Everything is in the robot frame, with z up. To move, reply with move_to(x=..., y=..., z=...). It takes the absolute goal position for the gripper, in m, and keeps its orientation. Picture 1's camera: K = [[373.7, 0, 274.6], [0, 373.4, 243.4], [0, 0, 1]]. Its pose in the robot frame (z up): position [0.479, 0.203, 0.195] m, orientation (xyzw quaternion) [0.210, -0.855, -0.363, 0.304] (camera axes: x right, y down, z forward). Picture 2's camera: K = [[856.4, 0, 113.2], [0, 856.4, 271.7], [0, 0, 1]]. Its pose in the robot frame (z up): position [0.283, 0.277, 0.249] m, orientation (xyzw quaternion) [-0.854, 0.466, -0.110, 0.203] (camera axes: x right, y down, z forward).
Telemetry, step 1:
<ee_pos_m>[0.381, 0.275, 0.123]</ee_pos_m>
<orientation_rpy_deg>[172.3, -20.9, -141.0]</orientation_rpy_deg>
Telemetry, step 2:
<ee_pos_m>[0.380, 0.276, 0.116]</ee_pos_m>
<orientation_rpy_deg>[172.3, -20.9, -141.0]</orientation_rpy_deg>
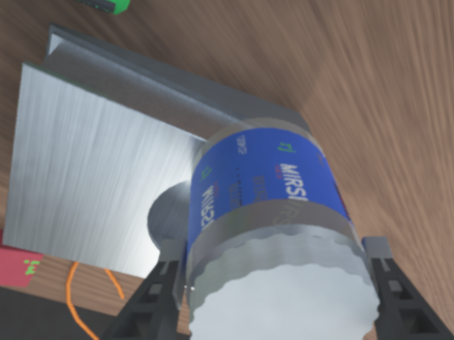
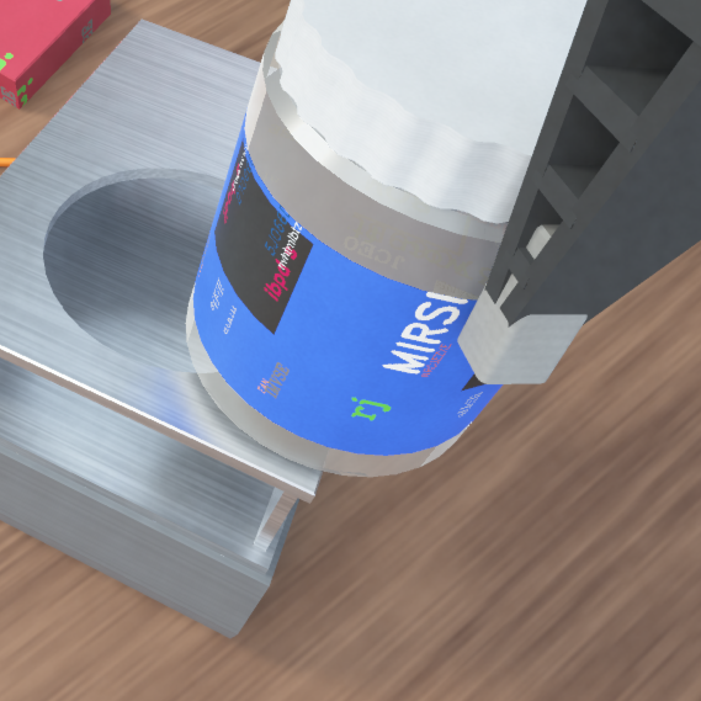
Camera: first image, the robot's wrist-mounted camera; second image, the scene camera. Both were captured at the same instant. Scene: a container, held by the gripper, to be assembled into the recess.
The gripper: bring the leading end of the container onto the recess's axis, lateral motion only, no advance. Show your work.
Now at [0.380, 0.276, 0.116]
Move by [0.003, 0.040, -0.002]
x: 0.380 + 0.003 = 0.383
y: 0.276 + 0.040 = 0.316
z: 0.116 - 0.002 = 0.114
Final answer: move_to(x=0.383, y=0.316, z=0.114)
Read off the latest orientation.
[172.3, -20.9, -141.0]
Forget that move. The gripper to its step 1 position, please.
move_to(x=0.381, y=0.275, z=0.123)
